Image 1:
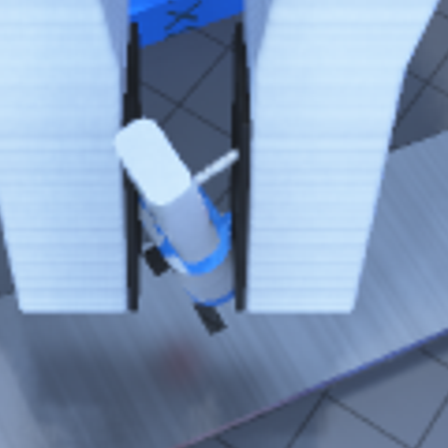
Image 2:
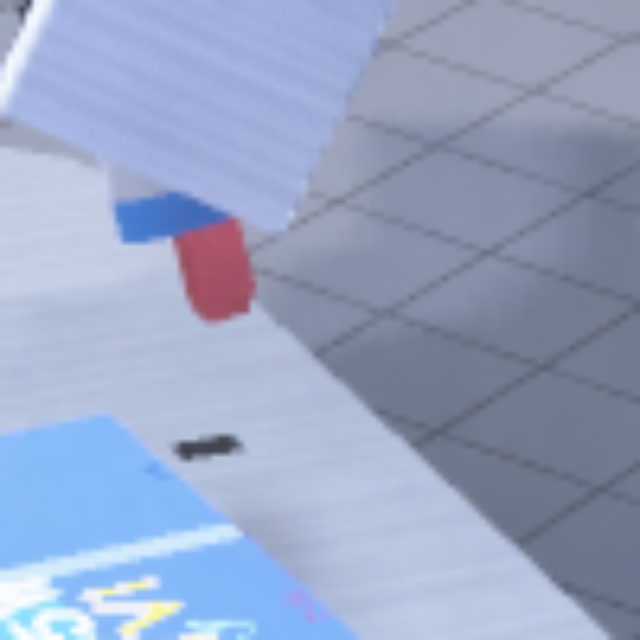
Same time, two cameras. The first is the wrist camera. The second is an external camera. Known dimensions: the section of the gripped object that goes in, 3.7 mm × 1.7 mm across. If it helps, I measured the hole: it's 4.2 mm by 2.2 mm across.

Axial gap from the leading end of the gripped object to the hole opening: 8.0 mm
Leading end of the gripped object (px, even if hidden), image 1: (209, 273)
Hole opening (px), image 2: (207, 447)
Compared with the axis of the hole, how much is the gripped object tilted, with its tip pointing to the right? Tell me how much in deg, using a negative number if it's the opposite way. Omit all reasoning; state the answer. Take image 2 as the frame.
16.6
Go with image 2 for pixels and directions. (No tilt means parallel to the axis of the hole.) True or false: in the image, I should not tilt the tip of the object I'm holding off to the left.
False
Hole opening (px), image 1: (210, 316)
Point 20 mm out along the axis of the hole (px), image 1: (238, 219)
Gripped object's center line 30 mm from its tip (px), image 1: (166, 188)
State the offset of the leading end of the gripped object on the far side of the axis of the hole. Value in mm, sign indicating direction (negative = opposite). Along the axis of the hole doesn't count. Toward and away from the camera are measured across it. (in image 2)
1.2
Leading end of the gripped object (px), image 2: (227, 317)
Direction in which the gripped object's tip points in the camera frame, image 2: [0.23, 0.95, 0.22]
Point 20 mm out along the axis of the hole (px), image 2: (221, 139)
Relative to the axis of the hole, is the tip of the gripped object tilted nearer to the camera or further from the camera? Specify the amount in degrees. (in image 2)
Nearer, 15.6 deg
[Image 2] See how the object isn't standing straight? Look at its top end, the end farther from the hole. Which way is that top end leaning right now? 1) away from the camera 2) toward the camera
1
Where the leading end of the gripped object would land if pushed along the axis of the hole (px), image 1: (199, 309)
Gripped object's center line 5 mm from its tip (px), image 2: (207, 236)
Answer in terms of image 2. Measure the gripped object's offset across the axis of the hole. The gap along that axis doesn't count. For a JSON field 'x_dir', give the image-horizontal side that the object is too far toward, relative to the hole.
right
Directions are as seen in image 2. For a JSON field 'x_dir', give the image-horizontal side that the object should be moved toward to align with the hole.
left
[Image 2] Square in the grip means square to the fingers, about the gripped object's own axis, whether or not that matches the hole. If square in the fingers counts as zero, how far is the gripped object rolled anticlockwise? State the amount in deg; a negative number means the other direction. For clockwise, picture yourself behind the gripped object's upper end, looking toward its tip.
32.4
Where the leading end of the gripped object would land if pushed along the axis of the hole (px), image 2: (221, 439)
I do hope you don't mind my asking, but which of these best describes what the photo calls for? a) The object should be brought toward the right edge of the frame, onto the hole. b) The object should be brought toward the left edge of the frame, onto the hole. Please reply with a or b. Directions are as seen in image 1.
a
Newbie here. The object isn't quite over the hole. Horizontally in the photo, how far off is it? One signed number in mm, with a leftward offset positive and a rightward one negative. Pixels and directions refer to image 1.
+1.4 mm
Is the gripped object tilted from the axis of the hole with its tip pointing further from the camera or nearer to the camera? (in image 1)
Further
